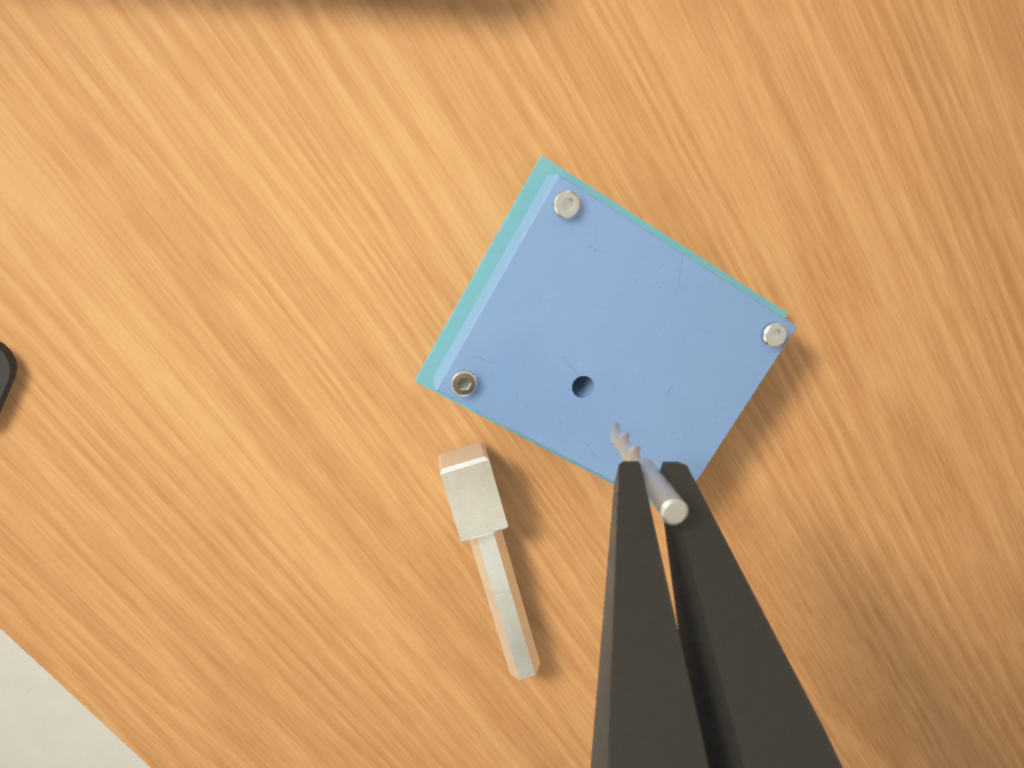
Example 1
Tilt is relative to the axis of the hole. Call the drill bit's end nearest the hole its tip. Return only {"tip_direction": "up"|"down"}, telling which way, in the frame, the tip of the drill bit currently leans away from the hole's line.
{"tip_direction": "down"}
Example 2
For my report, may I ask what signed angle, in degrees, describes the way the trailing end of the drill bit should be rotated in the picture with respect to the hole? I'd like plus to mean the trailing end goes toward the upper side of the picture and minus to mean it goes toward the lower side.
-4°
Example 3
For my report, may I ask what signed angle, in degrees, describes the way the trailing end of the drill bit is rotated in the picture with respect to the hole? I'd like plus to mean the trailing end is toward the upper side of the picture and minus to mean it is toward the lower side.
+4°
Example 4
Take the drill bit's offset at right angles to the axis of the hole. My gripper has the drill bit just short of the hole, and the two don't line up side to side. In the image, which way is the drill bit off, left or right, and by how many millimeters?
Right, 0.9 mm
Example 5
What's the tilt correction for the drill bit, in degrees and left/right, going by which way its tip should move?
7° left
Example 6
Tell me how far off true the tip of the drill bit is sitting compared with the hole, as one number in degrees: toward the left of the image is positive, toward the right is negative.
-7°
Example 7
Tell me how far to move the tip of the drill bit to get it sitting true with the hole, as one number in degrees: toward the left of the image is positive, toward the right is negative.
7°
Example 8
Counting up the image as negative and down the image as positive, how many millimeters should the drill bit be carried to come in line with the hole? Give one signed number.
-3.1 mm
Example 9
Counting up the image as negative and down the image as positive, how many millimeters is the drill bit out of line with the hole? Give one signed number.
+3.1 mm
